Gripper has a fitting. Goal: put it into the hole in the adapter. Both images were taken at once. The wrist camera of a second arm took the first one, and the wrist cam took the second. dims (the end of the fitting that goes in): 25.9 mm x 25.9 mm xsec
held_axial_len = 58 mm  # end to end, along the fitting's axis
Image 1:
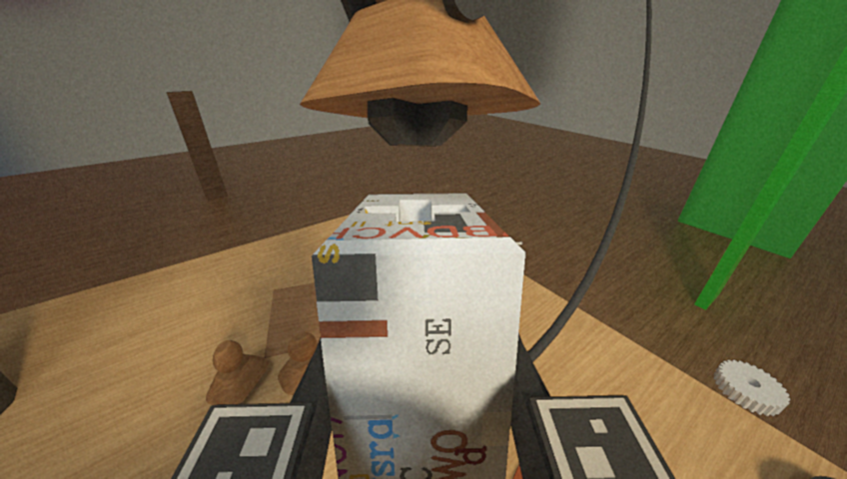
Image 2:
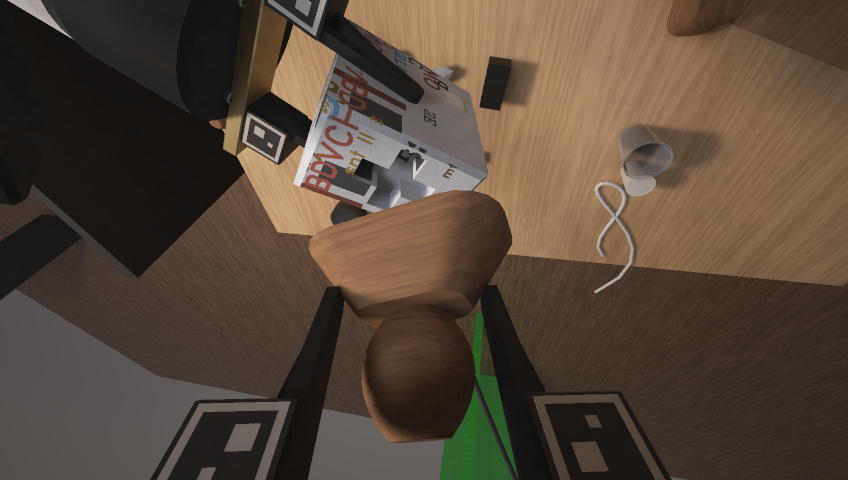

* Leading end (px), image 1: (414, 145)
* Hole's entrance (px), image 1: (415, 208)
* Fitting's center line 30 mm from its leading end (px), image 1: (416, 14)
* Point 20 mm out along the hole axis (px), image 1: (413, 126)
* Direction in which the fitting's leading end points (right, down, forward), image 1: [-0.02, 0.97, 0.25]
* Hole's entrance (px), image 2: (394, 183)
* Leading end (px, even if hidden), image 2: (411, 225)
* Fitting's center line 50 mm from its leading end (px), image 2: (418, 398)
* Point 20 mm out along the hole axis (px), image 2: (393, 229)
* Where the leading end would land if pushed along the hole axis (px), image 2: (410, 190)
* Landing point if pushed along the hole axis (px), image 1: (415, 204)

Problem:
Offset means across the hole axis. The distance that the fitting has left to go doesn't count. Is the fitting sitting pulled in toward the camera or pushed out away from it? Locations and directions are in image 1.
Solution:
Pushed out away from the camera, 6 mm.

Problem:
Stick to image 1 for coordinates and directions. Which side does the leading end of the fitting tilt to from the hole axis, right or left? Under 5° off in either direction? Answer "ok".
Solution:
ok

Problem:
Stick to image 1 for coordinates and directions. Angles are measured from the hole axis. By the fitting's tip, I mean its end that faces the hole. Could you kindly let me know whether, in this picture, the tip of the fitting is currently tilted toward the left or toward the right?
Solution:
The tip is tilted toward the left.

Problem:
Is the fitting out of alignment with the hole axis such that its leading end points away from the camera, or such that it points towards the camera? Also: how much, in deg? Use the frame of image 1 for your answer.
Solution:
Towards, 2°

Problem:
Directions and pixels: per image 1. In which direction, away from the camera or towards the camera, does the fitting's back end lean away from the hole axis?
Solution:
Away

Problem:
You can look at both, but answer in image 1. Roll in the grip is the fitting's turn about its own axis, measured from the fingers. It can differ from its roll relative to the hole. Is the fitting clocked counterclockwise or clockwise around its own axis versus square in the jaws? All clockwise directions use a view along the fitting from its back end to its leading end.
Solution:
Counterclockwise

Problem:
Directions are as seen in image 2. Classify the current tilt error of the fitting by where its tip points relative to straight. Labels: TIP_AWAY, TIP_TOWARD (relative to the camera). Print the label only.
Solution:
TIP_TOWARD

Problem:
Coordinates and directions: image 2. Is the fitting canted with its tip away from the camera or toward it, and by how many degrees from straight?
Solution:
Tip toward the camera, 3°
